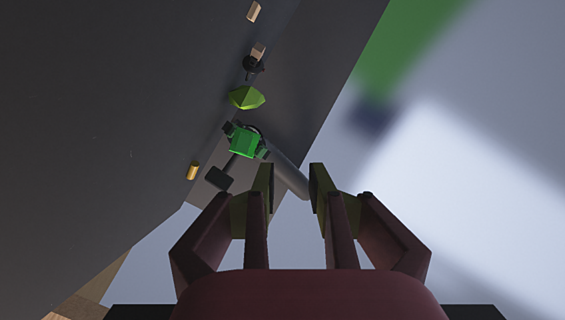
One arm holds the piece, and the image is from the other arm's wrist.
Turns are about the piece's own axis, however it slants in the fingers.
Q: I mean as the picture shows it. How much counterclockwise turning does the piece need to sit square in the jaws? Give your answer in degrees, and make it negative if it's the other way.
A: -16.8

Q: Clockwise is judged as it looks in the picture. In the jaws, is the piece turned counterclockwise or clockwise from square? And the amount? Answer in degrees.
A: 16.8° counterclockwise

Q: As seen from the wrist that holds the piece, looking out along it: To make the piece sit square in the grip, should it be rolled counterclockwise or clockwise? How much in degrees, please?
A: 16.8° counterclockwise

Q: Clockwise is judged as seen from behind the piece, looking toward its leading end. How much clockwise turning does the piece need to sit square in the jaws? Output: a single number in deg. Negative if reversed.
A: -16.8
